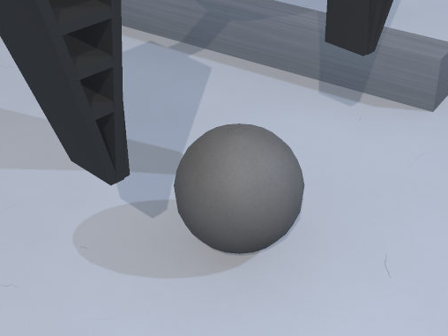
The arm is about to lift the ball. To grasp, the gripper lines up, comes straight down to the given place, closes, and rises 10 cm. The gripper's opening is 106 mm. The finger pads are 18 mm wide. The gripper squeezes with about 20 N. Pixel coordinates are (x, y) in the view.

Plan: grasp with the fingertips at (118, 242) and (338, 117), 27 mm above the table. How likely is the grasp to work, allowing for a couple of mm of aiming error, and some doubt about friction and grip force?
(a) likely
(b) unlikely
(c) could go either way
c
